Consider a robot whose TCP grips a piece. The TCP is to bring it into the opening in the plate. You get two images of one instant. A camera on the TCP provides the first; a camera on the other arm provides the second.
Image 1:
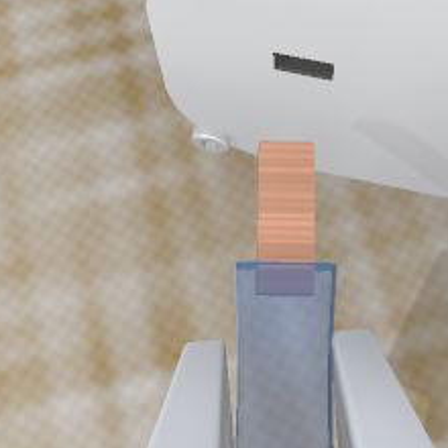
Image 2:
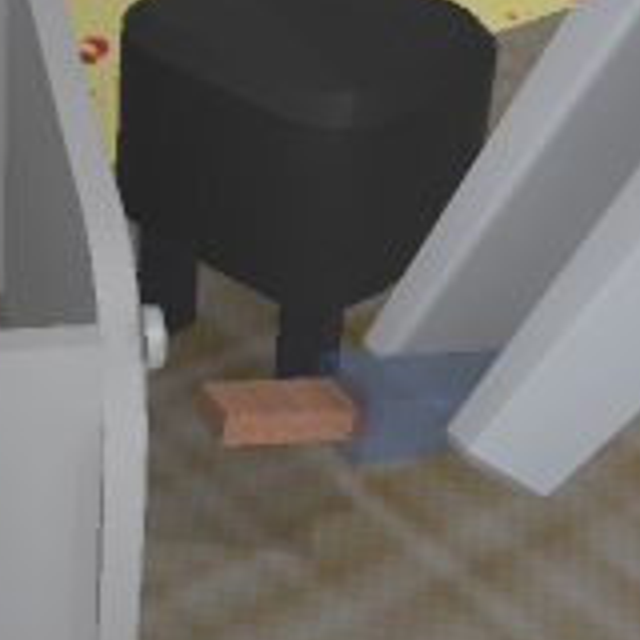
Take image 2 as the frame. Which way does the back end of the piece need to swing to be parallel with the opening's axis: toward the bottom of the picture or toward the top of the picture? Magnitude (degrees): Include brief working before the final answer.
Tip at (211, 414)
20 mm back along its center line: (395, 405)
If it were straight, that would be at (418, 400)
The difference has a component of 3.6 px toward the bottom of the picture
At about 10.44 px/mm, that's 3.6 / 10.44 = 0.3 mm
Its back end leans asin(0.3 / 20) = 1° that way, so its tip points toward the top of the picture
Answer: Up, 1°
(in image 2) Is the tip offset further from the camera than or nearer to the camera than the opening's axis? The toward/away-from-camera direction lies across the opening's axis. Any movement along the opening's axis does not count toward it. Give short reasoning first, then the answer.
Image 2: tip at (211, 414), opening at (113, 407)
Image 1: tip at (285, 144), opening at (303, 66)
Let g be the gap along the axis, d the offset away from image 2's camera, and s the offset downward in image 2
s ≈ 1.2 mm
In image 2 it looks 9.1 mm out along the axis: 0.99 g - 0.13 d = 9.1
In image 1 it looks 0.2 mm across the axis (right is positive): 0.86 d - 0.52 s = 0.2
Solving: g = 9.3 mm, d = 1.0 mm
Answer: Further
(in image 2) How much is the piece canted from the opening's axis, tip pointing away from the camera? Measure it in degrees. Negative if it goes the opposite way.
-16
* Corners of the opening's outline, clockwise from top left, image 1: (275, 54), (331, 64), (330, 79), (276, 68)
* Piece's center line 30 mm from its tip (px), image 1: (283, 424)
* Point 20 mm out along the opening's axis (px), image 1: (262, 228)
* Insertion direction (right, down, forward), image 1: [0.23, -0.87, 0.44]
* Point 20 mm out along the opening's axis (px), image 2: (325, 393)
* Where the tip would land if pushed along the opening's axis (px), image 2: (113, 420)
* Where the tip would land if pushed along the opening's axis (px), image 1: (303, 73)
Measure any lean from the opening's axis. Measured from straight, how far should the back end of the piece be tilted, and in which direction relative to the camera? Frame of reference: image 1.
9°, toward the camera
